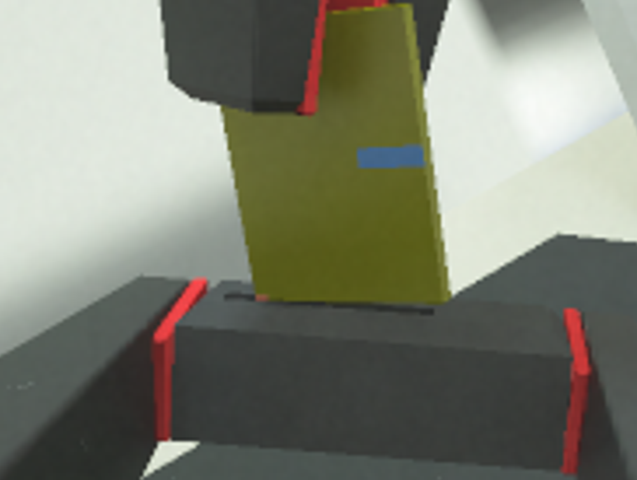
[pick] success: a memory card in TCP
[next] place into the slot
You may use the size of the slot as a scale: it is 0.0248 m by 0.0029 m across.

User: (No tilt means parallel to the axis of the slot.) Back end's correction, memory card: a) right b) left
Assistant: a
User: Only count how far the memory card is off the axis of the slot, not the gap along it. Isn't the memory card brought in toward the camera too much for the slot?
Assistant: Yes
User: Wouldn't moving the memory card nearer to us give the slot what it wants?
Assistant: No
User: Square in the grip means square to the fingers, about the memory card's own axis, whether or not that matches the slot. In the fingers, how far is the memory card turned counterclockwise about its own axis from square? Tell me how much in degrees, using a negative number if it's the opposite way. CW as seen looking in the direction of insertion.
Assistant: 18
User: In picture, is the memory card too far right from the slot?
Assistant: Yes
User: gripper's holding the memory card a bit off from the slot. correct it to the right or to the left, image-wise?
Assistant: to the left
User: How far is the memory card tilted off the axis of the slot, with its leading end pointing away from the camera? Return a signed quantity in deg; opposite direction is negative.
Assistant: 3
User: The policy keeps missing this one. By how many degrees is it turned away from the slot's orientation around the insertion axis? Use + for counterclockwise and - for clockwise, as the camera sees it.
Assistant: -21°
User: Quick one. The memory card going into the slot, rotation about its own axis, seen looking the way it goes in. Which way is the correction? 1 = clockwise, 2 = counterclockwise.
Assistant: 2
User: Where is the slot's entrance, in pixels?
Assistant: x=329, y=303
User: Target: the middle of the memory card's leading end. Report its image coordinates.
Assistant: x=350, y=299
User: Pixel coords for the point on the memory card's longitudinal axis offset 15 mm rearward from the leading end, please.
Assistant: x=330, y=171
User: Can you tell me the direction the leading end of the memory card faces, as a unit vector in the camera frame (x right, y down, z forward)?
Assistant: [0.12, 0.96, 0.25]
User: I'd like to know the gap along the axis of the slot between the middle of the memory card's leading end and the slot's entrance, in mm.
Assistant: 2
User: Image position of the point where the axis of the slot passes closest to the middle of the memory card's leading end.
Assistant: x=330, y=286
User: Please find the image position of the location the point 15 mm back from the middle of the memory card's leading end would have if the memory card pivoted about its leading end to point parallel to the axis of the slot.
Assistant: x=359, y=168
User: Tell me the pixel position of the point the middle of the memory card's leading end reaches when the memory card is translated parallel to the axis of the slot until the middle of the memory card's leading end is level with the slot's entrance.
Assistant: x=349, y=318
